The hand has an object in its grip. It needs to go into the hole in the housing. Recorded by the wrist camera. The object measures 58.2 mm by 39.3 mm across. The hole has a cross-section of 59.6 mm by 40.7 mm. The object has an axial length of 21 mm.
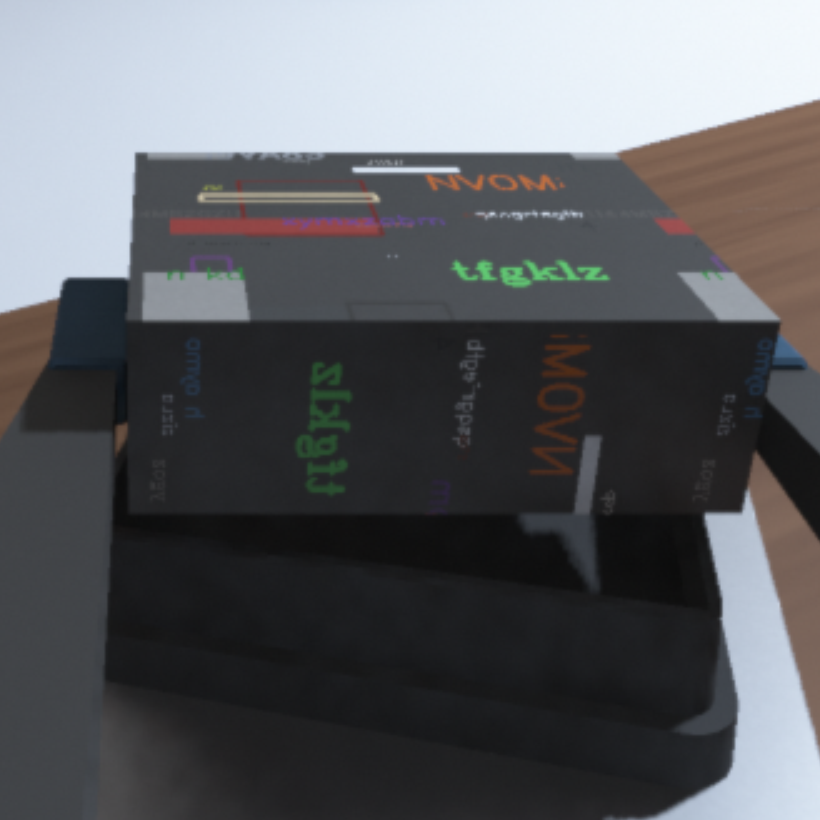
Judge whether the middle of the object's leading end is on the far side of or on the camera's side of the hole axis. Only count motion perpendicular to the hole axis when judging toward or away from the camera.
Camera's side
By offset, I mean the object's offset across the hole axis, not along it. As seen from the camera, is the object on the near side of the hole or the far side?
near
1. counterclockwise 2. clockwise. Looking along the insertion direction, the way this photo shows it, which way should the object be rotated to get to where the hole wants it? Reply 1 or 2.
2
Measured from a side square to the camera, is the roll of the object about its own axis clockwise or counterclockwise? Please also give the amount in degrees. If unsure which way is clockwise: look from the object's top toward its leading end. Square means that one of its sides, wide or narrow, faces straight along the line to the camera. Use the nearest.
14 deg counterclockwise
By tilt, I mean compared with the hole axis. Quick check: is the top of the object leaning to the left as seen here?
No.
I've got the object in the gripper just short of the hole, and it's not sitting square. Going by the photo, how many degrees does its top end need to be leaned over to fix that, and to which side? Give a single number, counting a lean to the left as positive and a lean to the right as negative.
5°
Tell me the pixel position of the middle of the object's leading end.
x=394, y=393
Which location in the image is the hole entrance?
x=397, y=439
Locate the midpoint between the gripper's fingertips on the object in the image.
x=393, y=306
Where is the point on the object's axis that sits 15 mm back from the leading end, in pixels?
x=404, y=273
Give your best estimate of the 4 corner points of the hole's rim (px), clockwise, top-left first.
x=193, y=327, x=662, y=367, x=709, y=610, x=91, y=522
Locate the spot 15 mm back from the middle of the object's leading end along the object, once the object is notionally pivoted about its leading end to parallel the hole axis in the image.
x=392, y=272
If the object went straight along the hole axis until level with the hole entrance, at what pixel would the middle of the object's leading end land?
x=395, y=446
